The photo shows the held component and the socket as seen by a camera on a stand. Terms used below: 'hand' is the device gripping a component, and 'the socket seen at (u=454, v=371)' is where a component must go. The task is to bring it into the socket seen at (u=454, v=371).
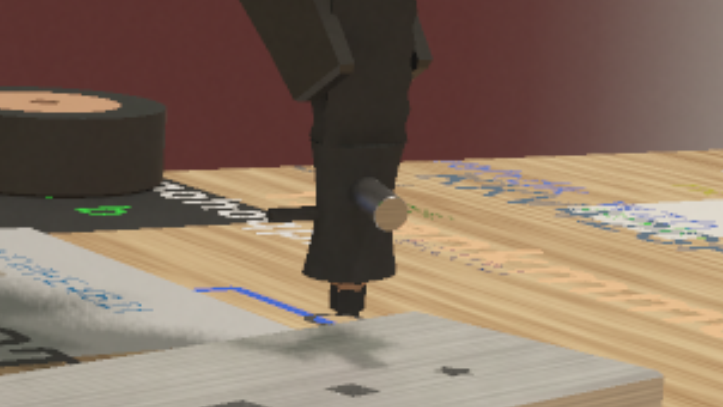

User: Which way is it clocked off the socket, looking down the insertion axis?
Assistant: Clockwise
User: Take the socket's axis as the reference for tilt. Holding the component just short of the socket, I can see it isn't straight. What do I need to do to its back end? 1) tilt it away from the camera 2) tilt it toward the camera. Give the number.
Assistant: 1
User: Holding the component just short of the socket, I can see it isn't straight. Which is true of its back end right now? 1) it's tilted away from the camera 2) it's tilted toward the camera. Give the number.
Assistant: 2
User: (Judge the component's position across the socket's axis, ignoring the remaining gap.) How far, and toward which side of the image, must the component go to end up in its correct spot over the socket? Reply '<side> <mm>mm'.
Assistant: right 15.0mm
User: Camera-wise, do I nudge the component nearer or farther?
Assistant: nearer
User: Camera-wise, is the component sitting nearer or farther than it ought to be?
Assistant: farther
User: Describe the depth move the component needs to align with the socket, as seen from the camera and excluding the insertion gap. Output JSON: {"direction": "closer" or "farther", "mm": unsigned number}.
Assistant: {"direction": "closer", "mm": 12.5}
